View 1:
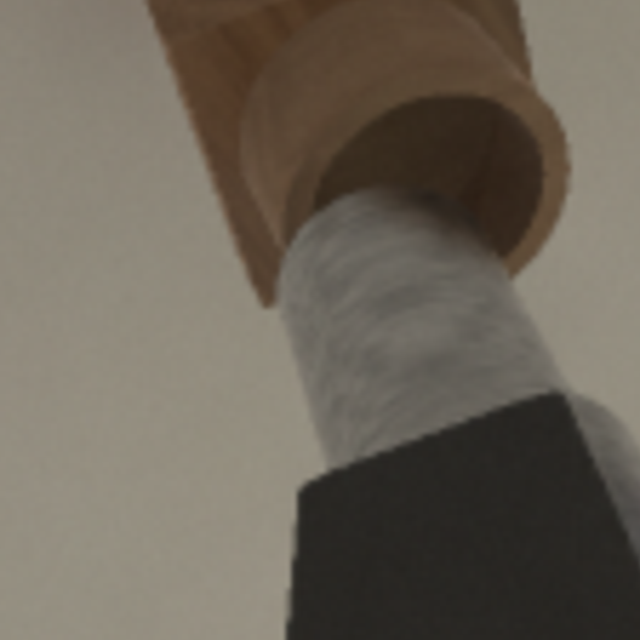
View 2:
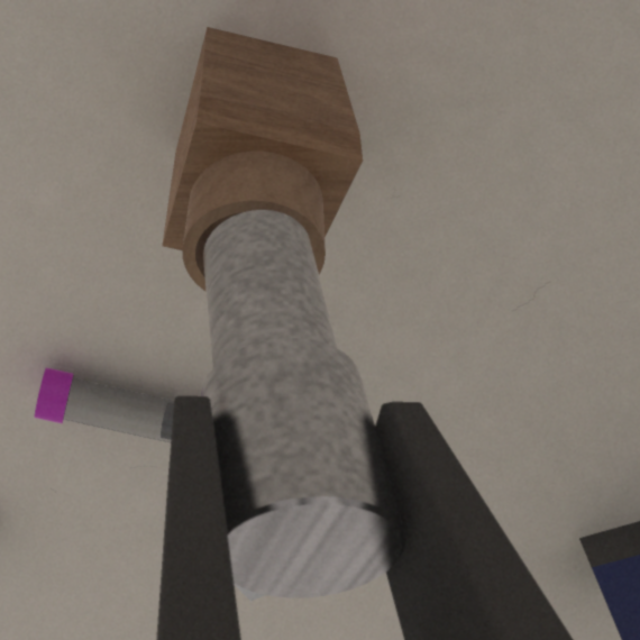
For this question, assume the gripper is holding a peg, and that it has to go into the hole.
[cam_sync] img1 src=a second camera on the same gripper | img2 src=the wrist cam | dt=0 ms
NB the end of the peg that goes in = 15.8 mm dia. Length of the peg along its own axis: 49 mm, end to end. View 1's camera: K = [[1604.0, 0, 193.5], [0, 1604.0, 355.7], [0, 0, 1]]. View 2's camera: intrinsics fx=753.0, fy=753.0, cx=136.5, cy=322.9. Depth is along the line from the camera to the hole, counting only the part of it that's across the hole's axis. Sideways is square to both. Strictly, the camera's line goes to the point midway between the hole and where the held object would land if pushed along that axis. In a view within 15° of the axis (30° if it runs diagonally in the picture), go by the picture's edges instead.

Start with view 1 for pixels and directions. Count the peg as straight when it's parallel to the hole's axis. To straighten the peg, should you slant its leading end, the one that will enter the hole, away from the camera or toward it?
toward
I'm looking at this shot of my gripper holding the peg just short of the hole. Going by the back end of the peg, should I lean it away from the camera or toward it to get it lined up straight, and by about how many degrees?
Away from the camera, 7°
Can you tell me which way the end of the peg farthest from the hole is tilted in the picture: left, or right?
Left
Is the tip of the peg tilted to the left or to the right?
The tip is tilted to the right.
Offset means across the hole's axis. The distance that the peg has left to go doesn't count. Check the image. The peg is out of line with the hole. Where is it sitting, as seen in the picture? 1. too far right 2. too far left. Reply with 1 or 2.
2
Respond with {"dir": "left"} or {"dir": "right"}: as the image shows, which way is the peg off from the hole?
{"dir": "left"}
